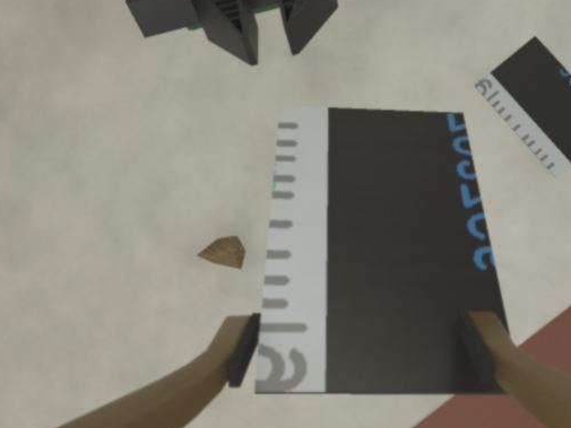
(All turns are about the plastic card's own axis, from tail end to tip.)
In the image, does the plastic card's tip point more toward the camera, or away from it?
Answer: away

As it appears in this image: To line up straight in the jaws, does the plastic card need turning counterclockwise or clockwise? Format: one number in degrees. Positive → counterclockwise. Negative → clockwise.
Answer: 5

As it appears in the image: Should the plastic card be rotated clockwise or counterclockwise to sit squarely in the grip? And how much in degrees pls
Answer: 5° counterclockwise

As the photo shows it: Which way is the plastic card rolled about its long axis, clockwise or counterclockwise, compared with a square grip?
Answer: clockwise

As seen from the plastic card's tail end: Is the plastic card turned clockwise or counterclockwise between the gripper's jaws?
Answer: clockwise
